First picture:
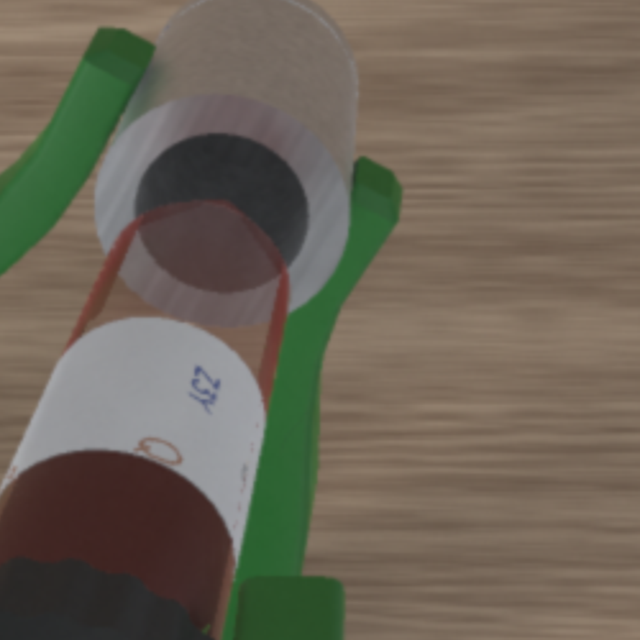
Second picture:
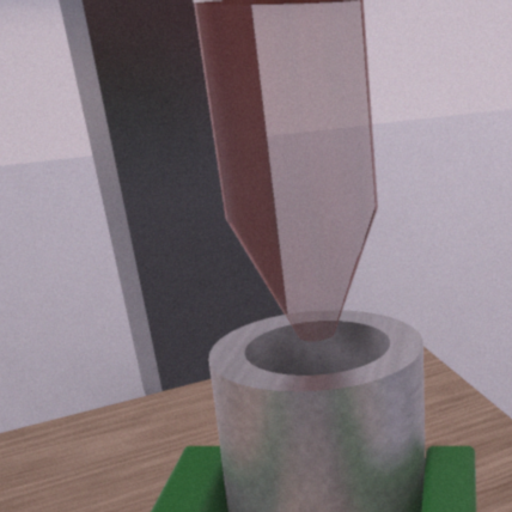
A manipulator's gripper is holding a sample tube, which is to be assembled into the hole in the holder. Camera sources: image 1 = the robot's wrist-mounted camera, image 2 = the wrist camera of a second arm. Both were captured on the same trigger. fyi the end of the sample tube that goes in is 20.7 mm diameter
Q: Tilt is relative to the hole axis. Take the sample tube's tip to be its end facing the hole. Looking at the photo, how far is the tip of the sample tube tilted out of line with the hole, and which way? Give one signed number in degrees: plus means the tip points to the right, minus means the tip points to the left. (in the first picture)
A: 2°

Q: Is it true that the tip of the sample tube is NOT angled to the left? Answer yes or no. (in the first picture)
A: yes

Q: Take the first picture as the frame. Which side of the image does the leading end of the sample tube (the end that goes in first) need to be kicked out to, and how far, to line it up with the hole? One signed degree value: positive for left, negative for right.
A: 2°
